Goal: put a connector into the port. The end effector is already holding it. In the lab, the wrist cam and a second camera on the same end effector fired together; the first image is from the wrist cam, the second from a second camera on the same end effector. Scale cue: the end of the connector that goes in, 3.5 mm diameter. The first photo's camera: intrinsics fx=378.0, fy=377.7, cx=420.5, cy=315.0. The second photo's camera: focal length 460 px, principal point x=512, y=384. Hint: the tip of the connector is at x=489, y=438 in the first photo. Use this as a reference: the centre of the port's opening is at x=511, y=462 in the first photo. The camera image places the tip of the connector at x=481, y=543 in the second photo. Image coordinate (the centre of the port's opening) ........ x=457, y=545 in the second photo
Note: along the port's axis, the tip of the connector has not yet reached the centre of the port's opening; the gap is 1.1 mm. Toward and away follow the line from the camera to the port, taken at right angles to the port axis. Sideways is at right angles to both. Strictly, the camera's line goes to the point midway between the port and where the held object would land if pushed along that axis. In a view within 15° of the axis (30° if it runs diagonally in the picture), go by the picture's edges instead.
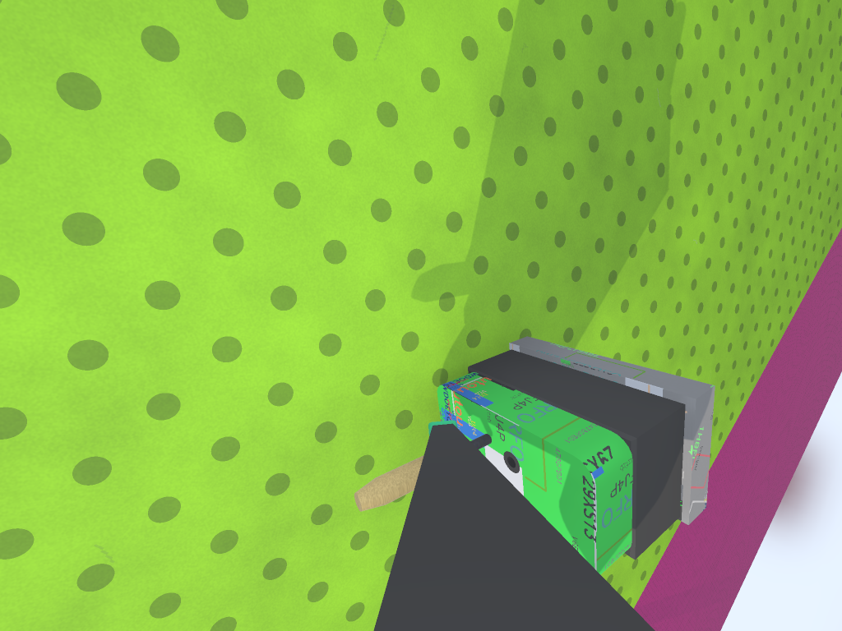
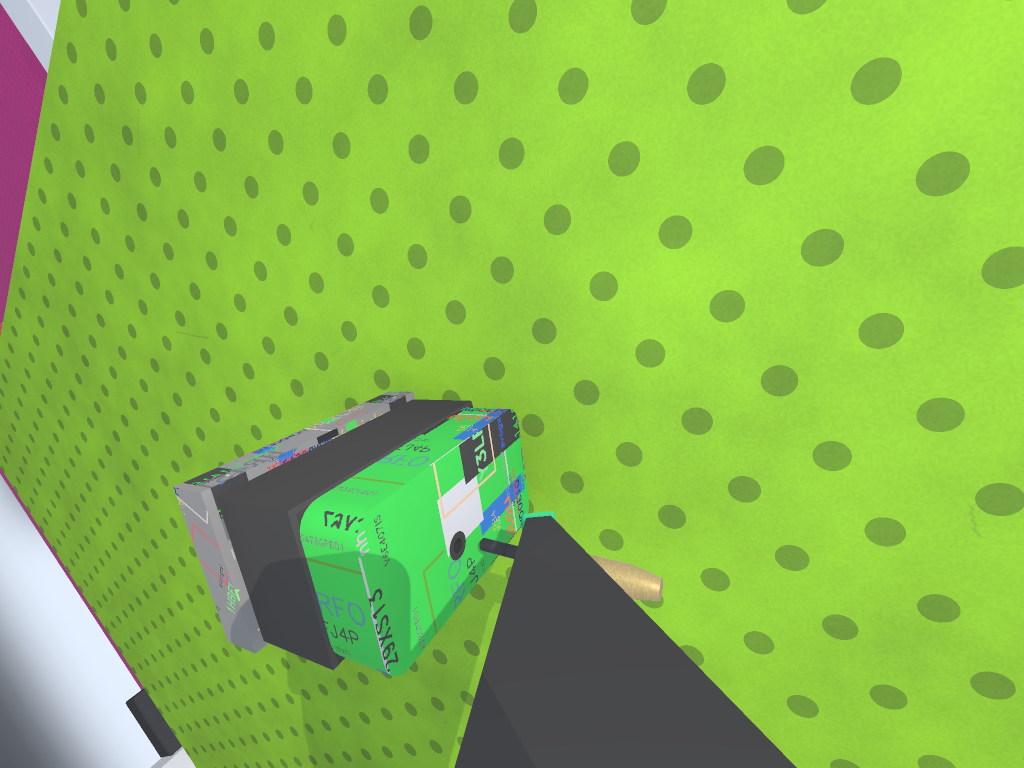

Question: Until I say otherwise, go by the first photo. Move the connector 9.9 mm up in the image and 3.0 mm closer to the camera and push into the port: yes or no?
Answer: No. That move goes the wrong way. Tilt the connector's tail end 3° farther from the camera, pivoting on its leading end. Move the connector 9.9 mm down in the image and 3.0 mm closer to the camera. Then push it straight in.
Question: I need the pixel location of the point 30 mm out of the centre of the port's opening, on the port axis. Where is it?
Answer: x=436, y=506
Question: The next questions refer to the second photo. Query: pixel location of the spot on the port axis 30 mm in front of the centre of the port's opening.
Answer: x=564, y=567
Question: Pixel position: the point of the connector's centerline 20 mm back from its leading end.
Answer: x=546, y=560
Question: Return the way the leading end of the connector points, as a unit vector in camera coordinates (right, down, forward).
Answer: [-0.88, -0.05, 0.47]
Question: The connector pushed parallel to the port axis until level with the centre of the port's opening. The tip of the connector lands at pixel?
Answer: x=478, y=543
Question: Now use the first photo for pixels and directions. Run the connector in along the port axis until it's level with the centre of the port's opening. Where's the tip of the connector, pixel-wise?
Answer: x=491, y=436
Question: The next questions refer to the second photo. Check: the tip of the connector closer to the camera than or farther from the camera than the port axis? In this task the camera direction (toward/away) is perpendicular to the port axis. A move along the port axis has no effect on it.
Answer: Farther
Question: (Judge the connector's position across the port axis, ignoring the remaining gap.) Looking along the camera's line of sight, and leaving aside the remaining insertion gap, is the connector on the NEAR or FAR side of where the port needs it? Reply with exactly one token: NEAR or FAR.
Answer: FAR
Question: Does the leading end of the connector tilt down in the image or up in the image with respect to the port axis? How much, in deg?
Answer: 3° up
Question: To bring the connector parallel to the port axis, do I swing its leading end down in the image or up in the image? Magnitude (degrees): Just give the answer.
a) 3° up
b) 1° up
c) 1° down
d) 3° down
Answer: d
